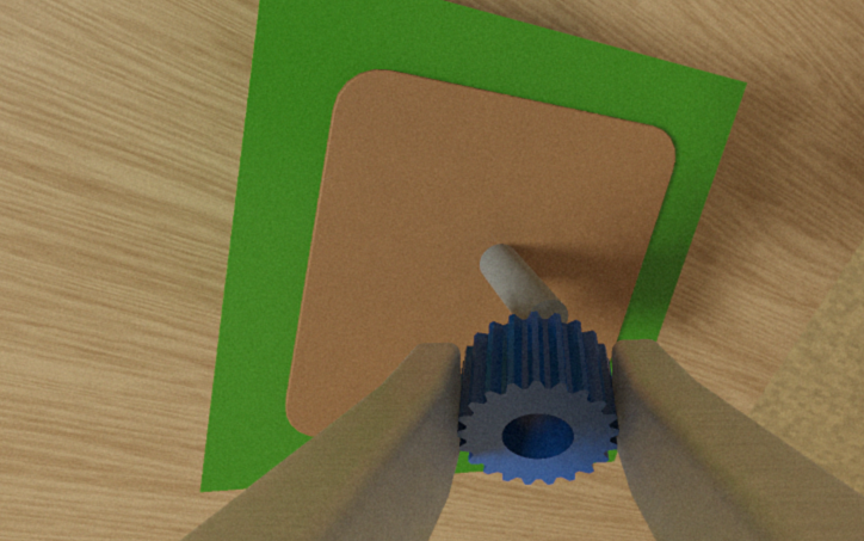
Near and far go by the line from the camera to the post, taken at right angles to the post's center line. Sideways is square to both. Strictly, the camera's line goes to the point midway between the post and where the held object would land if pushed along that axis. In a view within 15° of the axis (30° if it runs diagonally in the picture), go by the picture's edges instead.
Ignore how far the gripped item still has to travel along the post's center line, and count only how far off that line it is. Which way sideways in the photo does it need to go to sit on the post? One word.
right
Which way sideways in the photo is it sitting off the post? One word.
left
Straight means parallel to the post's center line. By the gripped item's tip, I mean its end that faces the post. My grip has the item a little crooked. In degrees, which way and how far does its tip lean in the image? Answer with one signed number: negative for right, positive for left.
-25°
